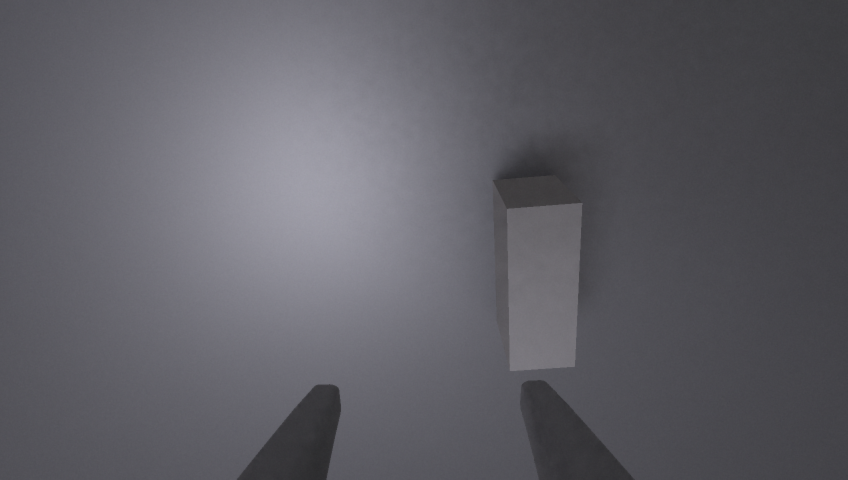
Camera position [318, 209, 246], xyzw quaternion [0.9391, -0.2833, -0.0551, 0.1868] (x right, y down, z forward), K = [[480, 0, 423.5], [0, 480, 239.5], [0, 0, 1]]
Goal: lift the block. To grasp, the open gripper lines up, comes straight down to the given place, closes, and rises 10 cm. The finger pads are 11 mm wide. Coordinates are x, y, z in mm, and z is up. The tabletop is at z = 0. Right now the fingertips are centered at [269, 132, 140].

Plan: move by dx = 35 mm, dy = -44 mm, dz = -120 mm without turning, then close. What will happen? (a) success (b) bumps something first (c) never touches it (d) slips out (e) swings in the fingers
a
